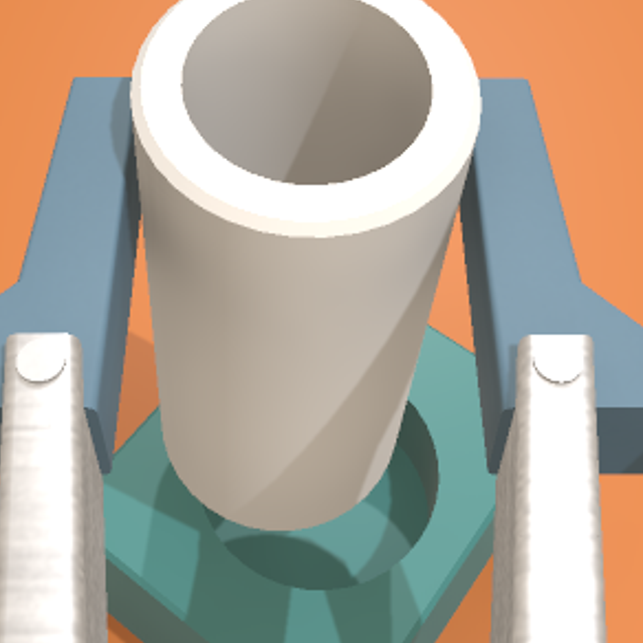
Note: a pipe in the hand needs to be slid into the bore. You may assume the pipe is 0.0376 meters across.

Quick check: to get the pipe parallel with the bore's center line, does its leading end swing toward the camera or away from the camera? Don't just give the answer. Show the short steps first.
If it were straight, the pipe would be seen about 27° from end-on
It's seen about 24° from end-on
Its top leans 27 - 24 = 3° toward the camera, so its leading end points away from the camera
Answer: Toward
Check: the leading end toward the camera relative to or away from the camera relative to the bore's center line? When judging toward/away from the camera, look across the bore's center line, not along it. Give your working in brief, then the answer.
Leading end at (280,412), bore at (318,467)
Gap along the axis ≈ 12.4 mm
Pushed straight in, it lands at (280,446)
Its miss has a component of 19.6 px away from the camera
Scale that way ≈ 5.74 px/mm
Offset = 19.6 / 5.74 = 3.4 mm
Answer: Away
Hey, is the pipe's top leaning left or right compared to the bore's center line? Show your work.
Leading end at (280,412)
50 mm back along its center line: (293,246)
If it were straight, that would be at (281,231)
The difference has a component of 13.1 px right
At about 7.8 px/mm, that's 13.1 / 7.8 = 1.7 mm
Its top leans asin(1.7 / 50) = 2° that way, so its leading end points left
Answer: Right
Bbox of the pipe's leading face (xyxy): [161, 306, 397, 530]
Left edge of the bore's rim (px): (199,463)
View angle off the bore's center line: 24 degrees
